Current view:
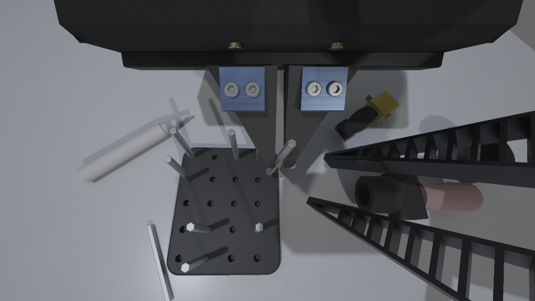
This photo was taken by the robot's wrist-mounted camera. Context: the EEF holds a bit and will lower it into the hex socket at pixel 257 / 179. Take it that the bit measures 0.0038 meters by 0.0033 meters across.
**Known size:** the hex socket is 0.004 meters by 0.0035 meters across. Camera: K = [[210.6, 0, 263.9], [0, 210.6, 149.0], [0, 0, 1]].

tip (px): [268, 172]
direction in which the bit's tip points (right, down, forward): [-0.21, 0.38, 0.90]

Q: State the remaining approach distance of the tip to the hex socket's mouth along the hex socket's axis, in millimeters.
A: Hard to tell when looking along the axis: roughly 9 to 24 mm. A side view would settle it.
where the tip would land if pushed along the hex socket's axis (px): [266, 179]

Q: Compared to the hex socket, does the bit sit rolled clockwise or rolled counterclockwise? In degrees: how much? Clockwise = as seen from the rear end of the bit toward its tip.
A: Unclear from this view: somewhere between 8° clockwise and 33° counterclockwise. I'd look again from closer, or from another side.

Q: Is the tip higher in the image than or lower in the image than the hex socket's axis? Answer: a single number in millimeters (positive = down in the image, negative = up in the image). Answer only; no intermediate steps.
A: 0

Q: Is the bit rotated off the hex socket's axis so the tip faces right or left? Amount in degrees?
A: left, 9°

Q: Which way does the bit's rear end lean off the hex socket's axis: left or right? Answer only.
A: right
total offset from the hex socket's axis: 6 mm
